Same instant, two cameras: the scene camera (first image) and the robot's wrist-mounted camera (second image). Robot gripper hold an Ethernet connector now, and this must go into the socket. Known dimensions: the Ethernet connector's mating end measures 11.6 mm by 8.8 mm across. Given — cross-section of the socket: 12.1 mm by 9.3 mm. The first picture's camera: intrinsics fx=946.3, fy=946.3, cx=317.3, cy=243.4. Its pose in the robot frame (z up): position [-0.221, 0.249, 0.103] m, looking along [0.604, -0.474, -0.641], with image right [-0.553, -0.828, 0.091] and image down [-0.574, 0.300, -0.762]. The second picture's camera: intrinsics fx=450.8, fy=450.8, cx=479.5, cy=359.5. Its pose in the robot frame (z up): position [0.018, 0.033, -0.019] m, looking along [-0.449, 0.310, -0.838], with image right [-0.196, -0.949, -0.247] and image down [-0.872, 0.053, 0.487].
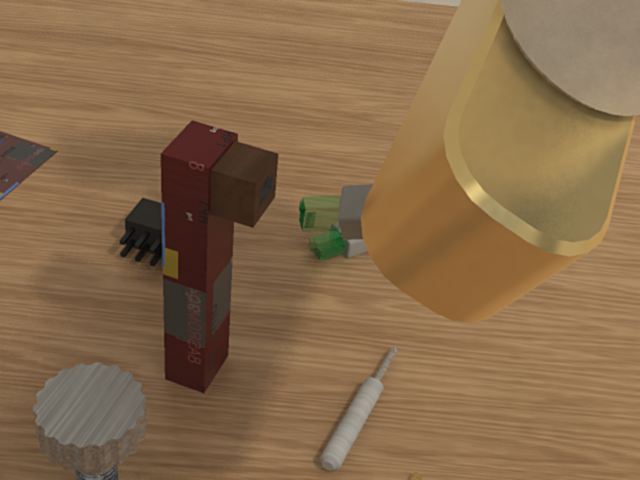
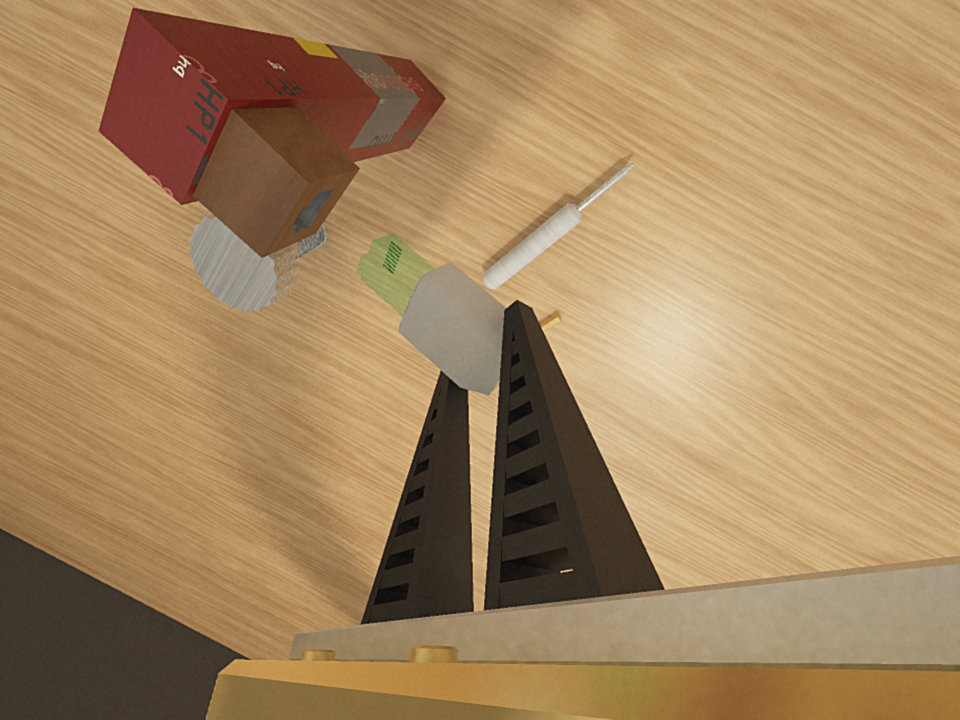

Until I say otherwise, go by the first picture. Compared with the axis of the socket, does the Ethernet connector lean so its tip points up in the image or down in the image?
Down

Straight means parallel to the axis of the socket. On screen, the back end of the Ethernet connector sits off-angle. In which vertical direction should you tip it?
Down

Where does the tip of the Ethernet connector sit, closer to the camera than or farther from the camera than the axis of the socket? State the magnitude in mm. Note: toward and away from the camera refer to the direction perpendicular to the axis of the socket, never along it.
3.2 mm farther

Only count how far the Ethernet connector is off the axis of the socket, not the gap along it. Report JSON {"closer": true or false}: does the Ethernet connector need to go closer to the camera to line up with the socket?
{"closer": true}

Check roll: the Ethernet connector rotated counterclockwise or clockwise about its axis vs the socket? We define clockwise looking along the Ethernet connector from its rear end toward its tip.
Counterclockwise

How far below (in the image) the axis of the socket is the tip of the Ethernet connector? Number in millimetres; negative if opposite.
4.3

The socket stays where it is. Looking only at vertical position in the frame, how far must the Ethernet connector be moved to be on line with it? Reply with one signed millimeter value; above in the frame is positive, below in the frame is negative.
+4.3 mm
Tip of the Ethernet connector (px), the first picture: [302, 214]
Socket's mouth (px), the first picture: [265, 190]
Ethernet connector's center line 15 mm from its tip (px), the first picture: [342, 212]
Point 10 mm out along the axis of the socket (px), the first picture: [291, 198]
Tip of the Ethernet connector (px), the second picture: [375, 256]
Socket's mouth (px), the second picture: [312, 211]
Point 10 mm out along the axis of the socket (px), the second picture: [348, 245]
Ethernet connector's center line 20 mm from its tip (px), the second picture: [439, 310]
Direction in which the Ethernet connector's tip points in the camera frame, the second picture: [-0.75, -0.65, 0.14]
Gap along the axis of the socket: 15.0 mm
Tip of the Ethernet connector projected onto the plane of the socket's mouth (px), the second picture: [325, 207]
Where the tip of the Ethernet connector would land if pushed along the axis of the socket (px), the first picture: [264, 202]

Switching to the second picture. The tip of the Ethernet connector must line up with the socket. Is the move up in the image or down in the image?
Down

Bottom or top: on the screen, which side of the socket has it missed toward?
top
